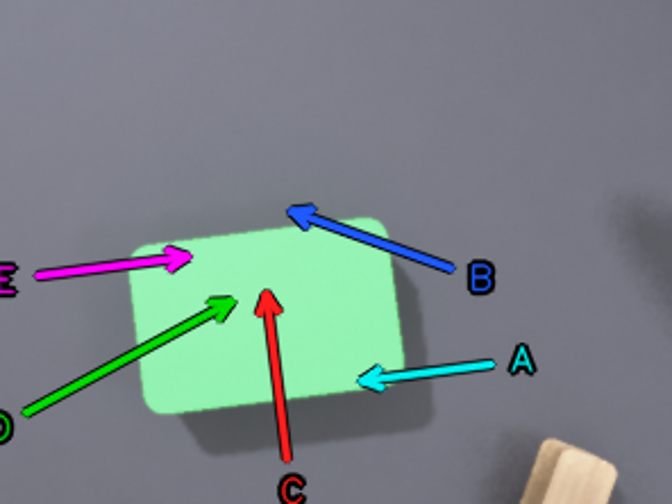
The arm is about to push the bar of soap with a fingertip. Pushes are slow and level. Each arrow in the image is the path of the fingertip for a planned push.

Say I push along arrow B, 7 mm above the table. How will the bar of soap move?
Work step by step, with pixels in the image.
The push goes from (451, 268) to (292, 211).
In the image, it goes mostly left.
The center of mass is at (267, 314).
The push's line passes above the center of mass.
Pushing left, above the center of mass, turns it counterclockwise.
Answer: It slides, and turns counterclockwise by about 30° (seen from above).
